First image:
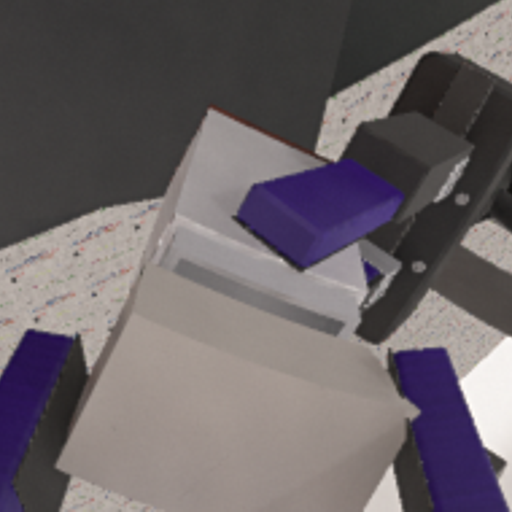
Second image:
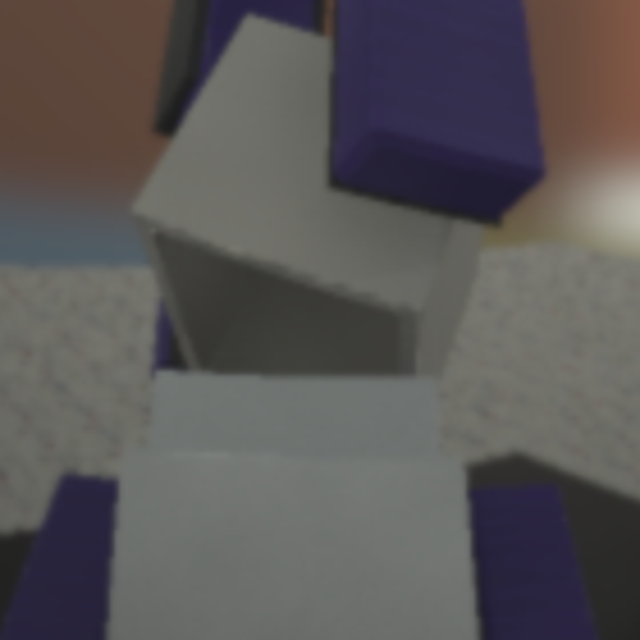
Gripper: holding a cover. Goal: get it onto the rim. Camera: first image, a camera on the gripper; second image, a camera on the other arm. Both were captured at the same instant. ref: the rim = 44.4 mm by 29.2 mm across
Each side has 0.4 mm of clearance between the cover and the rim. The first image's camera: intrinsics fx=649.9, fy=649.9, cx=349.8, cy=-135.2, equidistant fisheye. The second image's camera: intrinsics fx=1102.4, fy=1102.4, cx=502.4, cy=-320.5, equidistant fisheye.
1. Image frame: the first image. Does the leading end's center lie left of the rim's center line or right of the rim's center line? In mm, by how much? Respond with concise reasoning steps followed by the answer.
Leading end at x=225, y=375, rim at x=240, y=331
Gap along the axis ≈ 12.8 mm
Pushed straight on, it lands at x=229, y=338
Its miss has a component of 10.0 px left
Scale that way ≈ 4.56 px/mm
Offset = 10.0 / 4.56 = 2.2 mm
Final answer: 2.2 mm left
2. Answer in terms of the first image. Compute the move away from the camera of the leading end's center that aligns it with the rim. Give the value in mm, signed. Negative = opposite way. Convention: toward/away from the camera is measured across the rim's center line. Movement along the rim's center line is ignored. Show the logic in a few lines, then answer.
The first image: leading end at x=225, y=375, rim at x=240, y=331
The second image: leading end at x=286, y=352, rim at x=309, y=441
Let g be the gap along the axis, d the offset away from the first image's camera, and s the offset to the right in the first image
s ≈ -2.2 mm
In the first image it looks 10.1 mm out along the axis: 0.63 g + 0.77 d + 0.01 s = 10.1
In the second image it looks 11.7 mm out along the axis: 0.95 g + 0.09 d + 0.3 s = 11.7
Solving: g = 12.8 mm, d = 2.7 mm
Final answer: -2.7
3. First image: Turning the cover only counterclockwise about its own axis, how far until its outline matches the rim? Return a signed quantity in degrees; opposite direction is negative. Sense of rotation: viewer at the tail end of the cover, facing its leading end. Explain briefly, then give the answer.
Across its leading end, its midline runs from x=112, y=327 to x=334, y=410
Matched to the rim, that would run from x=113, y=326 to x=334, y=411
So it's rolled about 0°
Final answer: 0
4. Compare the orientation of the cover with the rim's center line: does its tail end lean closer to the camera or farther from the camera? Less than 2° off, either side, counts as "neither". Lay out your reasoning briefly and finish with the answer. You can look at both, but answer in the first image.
If it were straight, the cover would be seen about 43° from end-on
It's seen about 25° from end-on
Its tail end leans 43 - 25 = 18° closer to the camera, so its leading end points farther from the camera
Final answer: closer
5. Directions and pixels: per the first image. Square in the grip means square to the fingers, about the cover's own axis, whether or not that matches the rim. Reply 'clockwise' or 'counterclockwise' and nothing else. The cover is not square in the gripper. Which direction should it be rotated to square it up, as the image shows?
counterclockwise
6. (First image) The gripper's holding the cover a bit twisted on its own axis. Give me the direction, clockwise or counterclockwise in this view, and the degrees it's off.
Clockwise, 25°
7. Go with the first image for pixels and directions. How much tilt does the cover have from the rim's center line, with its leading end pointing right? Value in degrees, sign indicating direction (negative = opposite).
-6
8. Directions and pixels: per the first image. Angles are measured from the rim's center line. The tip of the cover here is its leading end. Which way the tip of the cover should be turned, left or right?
It should be turned to the right.
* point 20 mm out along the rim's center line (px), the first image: x=235, y=390
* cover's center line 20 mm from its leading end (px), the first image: x=232, y=417
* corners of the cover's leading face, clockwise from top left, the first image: x=146, y=259, x=368, y=346, x=302, y=468, x=82, y=388
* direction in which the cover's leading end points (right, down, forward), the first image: [-0.23, 0.34, 0.91]
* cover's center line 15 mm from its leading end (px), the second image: x=327, y=261
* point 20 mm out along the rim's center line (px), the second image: x=311, y=301
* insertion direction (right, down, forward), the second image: [0.08, 0.53, -0.84]
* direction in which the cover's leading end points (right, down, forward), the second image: [-0.25, 0.48, -0.84]
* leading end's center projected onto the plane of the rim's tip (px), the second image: x=284, y=443
